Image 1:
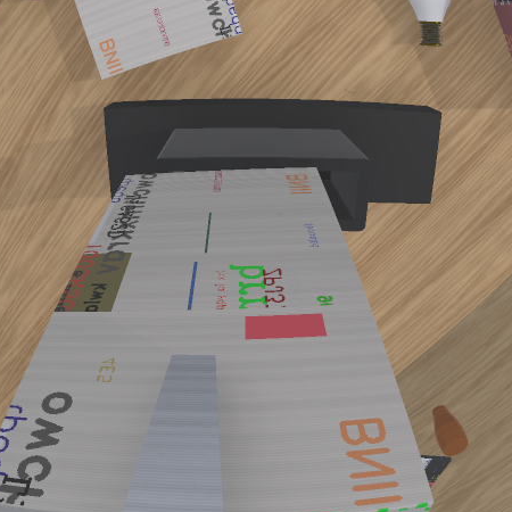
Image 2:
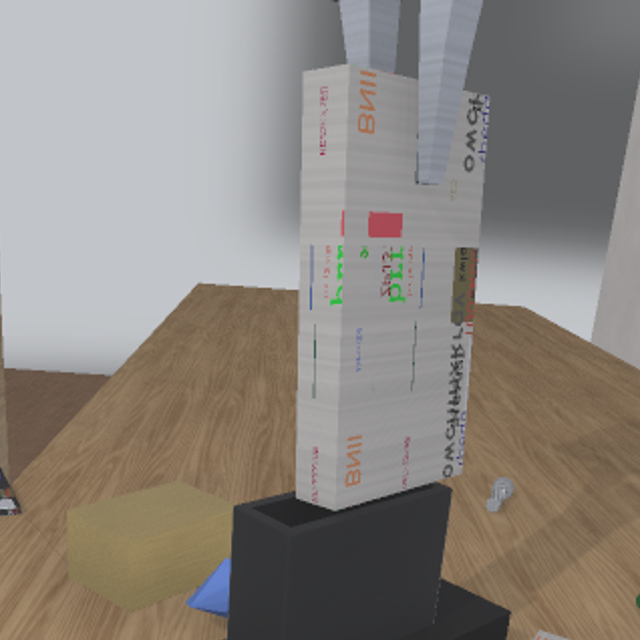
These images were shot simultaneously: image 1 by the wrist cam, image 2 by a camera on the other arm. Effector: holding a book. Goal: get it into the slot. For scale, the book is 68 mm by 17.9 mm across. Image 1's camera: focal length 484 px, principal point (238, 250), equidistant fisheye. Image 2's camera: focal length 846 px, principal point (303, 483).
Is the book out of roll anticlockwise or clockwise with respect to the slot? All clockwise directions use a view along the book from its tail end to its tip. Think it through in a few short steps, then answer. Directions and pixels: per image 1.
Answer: Across its tip, its midline runs from (129, 197) to (315, 190)
Matched to the slot, that would run from (128, 194) to (315, 193)
So it's rolled about 2° anticlockwise
Final answer: anticlockwise
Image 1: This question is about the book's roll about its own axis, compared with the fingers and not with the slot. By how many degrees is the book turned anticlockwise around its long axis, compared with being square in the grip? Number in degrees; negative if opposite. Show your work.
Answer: Across its tip, its midline runs from (129, 197) to (315, 190)
Square in the fingers, that would run from (128, 194) to (315, 193)
So it's rolled about 2° anticlockwise
Final answer: +2
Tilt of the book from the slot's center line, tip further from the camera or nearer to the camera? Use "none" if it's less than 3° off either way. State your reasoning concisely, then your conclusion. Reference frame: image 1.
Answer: If it were straight, the book would be seen about 19° from end-on
It's seen about 24° from end-on
Its tail end leans 24 - 19 = 5° further from the camera, so its tip points nearer to the camera
Final answer: nearer
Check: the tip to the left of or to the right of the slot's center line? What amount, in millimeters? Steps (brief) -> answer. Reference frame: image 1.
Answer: Tip at (221, 193), slot at (264, 195)
Gap along the axis ≈ 1.6 mm
Pushed straight in, it lands at (221, 191)
Its miss has a component of 42.3 px to the left
Scale that way ≈ 2.75 px/mm
Offset = 42.3 / 2.75 = 15.4 mm
Final answer: 15.4 mm left
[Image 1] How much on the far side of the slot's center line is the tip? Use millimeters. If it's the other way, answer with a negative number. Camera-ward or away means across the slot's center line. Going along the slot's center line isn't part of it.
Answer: -1.9
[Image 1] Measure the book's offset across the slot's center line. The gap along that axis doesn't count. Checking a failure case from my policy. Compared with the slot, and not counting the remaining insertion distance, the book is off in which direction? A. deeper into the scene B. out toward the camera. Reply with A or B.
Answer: B
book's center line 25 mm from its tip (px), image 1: (218, 225)
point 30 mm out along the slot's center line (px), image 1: (269, 227)
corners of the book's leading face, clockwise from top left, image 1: (126, 175), (316, 167), (314, 212), (132, 219)
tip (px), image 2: (383, 485)
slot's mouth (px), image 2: (349, 496)
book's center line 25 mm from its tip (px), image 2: (386, 414)
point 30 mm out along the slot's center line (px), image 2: (357, 410)
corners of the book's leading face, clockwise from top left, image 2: (295, 498), (423, 464), (461, 473), (335, 511)
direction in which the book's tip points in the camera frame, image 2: [-0.02, 0.96, 0.27]
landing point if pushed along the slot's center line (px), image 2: (383, 489)
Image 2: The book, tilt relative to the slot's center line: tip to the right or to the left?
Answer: right
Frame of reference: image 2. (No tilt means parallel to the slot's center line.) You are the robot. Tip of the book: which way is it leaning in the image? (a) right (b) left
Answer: a
